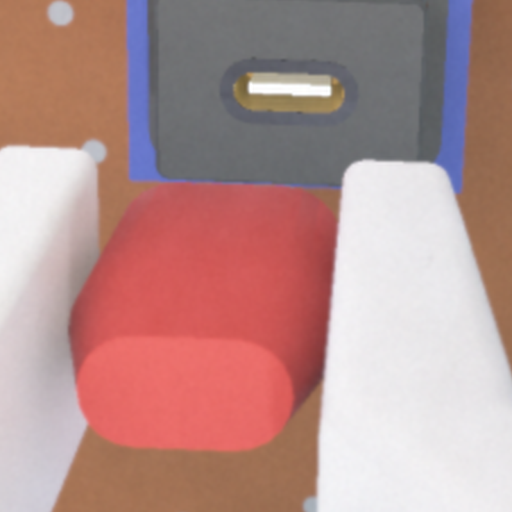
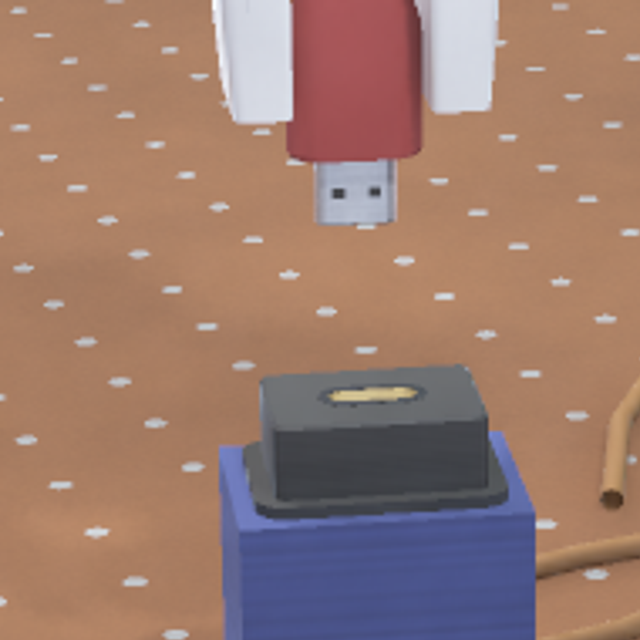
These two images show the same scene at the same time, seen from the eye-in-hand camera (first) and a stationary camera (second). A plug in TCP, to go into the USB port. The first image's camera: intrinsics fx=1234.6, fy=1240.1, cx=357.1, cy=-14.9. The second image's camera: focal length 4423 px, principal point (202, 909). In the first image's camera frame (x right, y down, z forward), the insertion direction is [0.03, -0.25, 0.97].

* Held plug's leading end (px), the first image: (243, 200)
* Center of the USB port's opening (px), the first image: (289, 92)
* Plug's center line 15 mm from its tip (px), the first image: (214, 294)
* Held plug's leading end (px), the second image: (355, 222)
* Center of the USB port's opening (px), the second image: (372, 394)
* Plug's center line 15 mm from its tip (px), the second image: (353, 74)
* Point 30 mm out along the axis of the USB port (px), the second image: (368, 112)
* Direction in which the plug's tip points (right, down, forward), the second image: [0.03, 0.93, 0.38]
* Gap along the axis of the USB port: 18.9 mm
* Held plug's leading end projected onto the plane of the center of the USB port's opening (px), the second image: (358, 399)
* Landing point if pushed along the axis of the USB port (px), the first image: (270, 104)

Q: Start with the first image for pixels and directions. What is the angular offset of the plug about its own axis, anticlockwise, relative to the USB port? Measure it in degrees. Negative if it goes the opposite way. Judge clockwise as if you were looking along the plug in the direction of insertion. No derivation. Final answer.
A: 0

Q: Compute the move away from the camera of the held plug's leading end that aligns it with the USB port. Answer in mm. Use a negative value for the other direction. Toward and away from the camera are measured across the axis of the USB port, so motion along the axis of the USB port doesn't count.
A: -1.4

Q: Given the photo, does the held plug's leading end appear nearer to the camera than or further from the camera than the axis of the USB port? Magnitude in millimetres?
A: 1.4 mm further

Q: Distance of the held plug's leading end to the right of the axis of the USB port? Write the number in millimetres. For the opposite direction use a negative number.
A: -1.3

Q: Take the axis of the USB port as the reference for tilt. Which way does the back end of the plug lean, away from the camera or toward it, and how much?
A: Toward the camera, 4 degrees.

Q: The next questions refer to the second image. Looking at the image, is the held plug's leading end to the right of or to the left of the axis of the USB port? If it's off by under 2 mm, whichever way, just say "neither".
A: neither
